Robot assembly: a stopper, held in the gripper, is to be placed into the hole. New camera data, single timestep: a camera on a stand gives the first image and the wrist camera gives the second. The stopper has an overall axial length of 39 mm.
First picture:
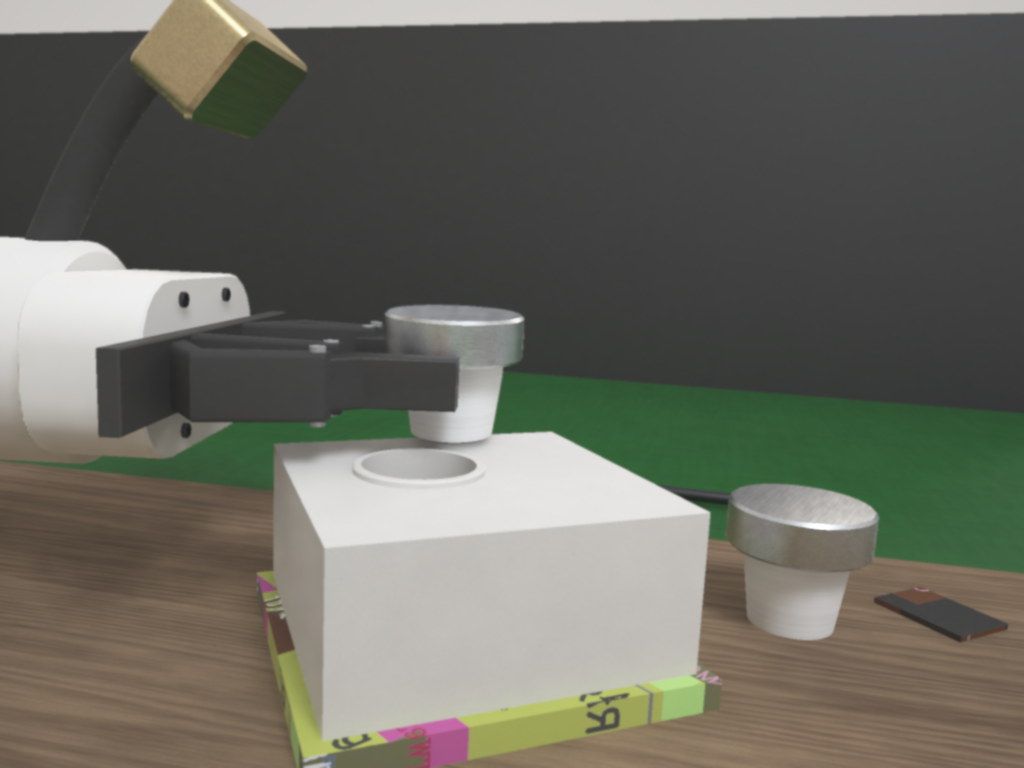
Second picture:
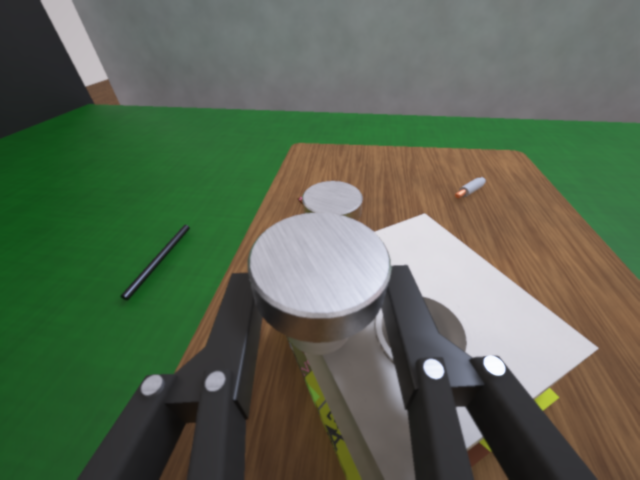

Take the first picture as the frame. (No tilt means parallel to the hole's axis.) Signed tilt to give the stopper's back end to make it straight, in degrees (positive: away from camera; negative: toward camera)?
+3°
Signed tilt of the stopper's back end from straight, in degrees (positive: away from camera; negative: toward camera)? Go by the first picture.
-3°
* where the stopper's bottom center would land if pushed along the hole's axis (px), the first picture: (451, 433)
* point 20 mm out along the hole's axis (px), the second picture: (434, 298)
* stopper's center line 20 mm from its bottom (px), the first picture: (453, 372)
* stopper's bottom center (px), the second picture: (318, 322)
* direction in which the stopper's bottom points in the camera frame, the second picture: [-0.02, 0.76, 0.65]
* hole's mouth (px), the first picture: (419, 463)
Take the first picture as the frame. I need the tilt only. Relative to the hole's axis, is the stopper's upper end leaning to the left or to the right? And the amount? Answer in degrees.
0 deg
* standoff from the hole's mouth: 0.8 mm
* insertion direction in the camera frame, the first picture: [-0.05, 0.99, 0.16]
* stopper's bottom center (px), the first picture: (451, 431)
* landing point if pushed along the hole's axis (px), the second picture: (318, 323)
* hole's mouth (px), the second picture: (422, 329)
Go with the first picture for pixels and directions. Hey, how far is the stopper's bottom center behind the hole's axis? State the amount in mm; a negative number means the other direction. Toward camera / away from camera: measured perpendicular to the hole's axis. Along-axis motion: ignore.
40.2
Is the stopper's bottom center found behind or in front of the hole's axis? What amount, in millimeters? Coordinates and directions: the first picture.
40.2 mm behind
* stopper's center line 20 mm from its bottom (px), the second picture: (319, 292)
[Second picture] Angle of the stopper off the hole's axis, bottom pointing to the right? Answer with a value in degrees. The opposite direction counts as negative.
-3
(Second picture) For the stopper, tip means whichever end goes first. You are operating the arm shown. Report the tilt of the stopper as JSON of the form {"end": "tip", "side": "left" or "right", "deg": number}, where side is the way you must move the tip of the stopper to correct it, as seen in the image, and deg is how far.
{"end": "tip", "side": "right", "deg": 3}
